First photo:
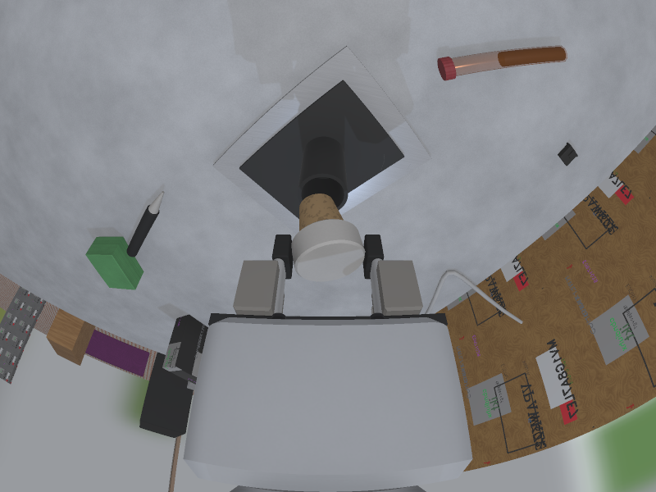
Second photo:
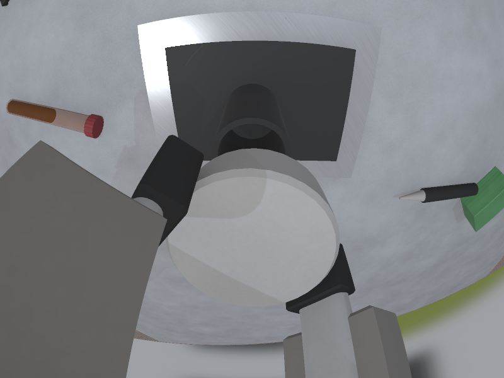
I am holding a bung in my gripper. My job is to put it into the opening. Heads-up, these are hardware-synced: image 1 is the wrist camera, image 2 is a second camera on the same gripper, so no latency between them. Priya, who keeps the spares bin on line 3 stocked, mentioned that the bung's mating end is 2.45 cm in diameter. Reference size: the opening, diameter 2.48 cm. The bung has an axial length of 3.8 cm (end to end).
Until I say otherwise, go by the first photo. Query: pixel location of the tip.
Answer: (316, 206)
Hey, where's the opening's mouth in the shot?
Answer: (322, 195)
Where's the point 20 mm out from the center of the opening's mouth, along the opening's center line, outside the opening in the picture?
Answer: (322, 217)
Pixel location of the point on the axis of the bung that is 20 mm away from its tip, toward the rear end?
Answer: (323, 234)
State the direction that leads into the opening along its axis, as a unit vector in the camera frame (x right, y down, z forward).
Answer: [0.00, -0.71, 0.70]
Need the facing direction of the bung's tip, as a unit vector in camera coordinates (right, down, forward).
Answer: [-0.20, -0.80, 0.57]
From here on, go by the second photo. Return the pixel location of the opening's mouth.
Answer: (251, 154)
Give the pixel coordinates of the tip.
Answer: (258, 178)
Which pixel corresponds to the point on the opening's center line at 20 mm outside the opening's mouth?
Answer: (251, 190)
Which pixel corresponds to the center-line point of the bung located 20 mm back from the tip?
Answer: (255, 209)
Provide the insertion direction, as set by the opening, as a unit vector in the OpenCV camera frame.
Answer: [0.00, -0.64, 0.77]
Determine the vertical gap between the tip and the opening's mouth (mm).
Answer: 11.2 mm
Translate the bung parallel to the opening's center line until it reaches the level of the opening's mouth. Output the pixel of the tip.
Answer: (257, 160)
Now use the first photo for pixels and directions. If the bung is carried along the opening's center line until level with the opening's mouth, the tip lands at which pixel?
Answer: (317, 194)
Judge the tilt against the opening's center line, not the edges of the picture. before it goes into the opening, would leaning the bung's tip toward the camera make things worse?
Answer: yes
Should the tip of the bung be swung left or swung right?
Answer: It should be swung right.
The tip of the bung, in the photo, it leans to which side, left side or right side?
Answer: left
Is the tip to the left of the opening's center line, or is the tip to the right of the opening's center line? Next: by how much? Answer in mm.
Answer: Left, 3.3 mm
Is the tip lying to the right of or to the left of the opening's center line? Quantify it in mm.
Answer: Left, 3.3 mm
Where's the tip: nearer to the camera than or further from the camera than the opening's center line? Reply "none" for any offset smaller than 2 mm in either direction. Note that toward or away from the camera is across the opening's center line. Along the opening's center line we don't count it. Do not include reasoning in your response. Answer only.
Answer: none
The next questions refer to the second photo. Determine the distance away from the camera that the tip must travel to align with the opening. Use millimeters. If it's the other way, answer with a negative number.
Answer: -2.5
